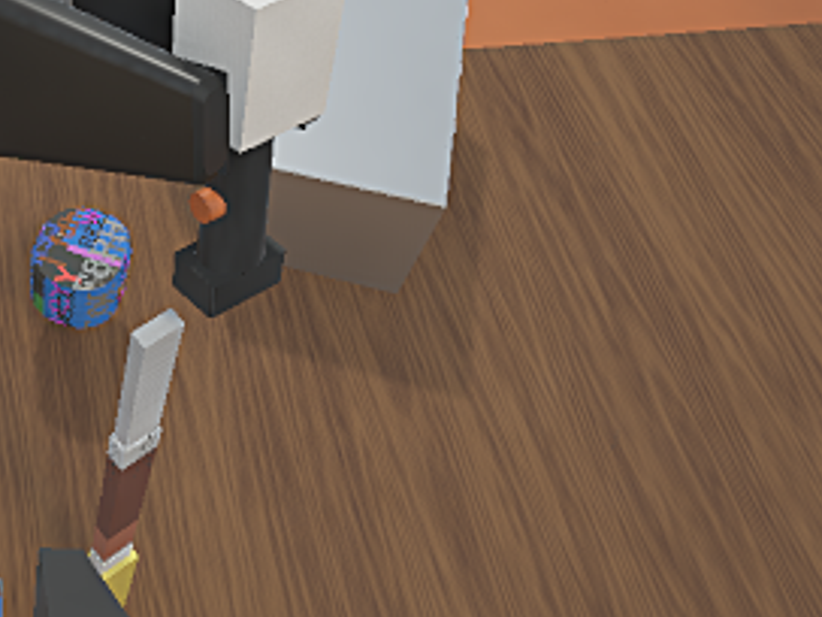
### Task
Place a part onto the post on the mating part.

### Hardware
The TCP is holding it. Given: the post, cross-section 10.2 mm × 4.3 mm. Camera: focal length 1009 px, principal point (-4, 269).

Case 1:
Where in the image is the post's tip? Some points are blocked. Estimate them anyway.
(158, 328)
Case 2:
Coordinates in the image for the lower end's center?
(226, 283)
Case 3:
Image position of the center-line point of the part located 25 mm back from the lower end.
(237, 179)
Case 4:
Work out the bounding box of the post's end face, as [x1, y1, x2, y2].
[131, 308, 184, 348]
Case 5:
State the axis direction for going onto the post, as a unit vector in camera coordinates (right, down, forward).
[0.03, 0.55, 0.83]
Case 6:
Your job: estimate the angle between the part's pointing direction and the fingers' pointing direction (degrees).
99
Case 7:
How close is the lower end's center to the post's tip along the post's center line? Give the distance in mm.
14 mm
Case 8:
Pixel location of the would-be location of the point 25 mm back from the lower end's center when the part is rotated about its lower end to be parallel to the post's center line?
(249, 204)
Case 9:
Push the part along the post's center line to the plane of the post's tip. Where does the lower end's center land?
(215, 320)
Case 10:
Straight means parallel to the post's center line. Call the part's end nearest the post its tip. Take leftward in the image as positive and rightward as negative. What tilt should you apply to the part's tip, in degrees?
7°
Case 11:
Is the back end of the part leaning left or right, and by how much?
Left, 7°
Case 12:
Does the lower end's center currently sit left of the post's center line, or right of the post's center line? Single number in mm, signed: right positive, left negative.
11
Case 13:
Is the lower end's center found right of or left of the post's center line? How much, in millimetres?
11 mm right
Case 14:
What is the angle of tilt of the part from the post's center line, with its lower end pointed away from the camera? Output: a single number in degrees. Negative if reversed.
-12
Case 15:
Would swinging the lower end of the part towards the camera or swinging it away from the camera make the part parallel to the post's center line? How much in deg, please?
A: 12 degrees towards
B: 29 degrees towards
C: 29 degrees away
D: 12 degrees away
D
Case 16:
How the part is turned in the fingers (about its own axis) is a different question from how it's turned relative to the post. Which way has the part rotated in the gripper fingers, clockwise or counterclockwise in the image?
Clockwise
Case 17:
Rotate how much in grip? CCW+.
+9°
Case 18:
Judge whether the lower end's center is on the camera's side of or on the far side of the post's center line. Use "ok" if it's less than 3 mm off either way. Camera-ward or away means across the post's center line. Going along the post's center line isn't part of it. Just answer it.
Far side
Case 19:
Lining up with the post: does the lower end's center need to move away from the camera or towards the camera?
Towards
